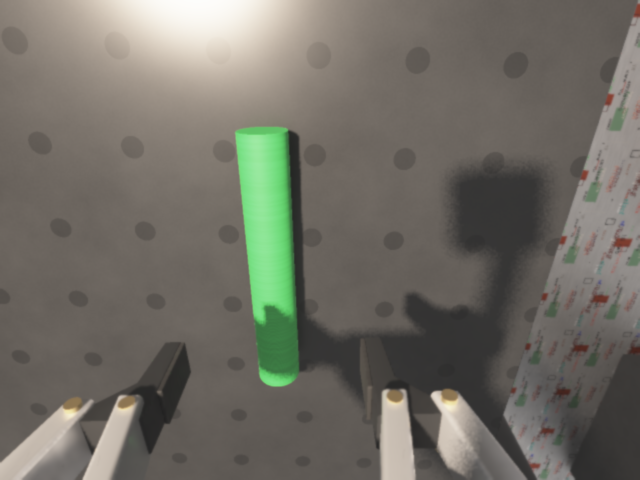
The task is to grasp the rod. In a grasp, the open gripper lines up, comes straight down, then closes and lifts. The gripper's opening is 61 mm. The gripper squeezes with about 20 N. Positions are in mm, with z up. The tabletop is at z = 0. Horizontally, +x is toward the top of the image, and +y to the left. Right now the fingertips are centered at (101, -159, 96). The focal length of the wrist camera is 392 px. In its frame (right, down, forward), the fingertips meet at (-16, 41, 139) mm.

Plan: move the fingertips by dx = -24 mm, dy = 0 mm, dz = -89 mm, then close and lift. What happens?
It's held firmly, and lifts cleanly.

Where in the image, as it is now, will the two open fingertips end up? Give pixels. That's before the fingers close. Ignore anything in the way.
(240, 286) and (344, 283)

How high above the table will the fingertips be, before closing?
7 mm

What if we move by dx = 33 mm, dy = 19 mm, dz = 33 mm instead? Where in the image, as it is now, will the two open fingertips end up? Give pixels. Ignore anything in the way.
(53, 341) and (302, 336)

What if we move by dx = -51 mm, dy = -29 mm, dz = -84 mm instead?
(289, 328) and (390, 326)
